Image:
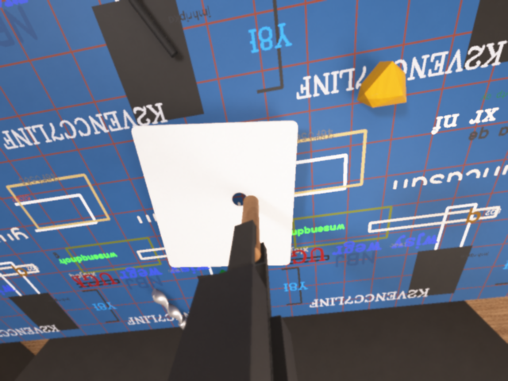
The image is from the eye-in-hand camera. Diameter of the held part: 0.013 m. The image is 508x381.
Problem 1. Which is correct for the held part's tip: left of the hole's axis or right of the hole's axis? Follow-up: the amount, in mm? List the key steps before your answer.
Tip at x=251, y=200, hole at x=239, y=200
Gap along the axis ≈ 3.7 mm
Pushed straight in, it lands at x=251, y=198
Its miss has a component of 11.4 px right
Scale that way ≈ 1.15 px/mm
Offset = 11.4 / 1.15 = 9.9 mm
Answer: Right, 9.9 mm
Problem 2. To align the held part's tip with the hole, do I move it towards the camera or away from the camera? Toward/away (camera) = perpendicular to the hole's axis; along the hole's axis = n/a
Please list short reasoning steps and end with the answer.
Tip at x=251, y=200, hole at x=239, y=200
Gap along the axis ≈ 3.7 mm
Pushed straight in, it lands at x=251, y=198
Its miss has a component of 2.4 px towards the camera
Scale that way ≈ 1.01 px/mm
Offset = 2.4 / 1.01 = 2.4 mm
Answer: Away
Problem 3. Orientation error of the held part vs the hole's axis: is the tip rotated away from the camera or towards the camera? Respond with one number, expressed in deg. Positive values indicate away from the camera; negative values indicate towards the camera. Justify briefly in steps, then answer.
If it were straight, the held part would be seen about 29° from end-on
It's seen about 29° from end-on
Its tail end leans 29 - 29 = 0°
Answer: 0
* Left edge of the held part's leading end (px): x=245, y=200
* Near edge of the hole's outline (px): x=240, y=193
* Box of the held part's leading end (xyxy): [245, 195, 256, 205]
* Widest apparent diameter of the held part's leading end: 11 px
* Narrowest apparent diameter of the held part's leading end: 10 px
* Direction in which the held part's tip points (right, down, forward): [0.01, -0.44, 0.90]
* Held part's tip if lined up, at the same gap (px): x=239, y=202
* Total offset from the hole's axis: 10.2 mm
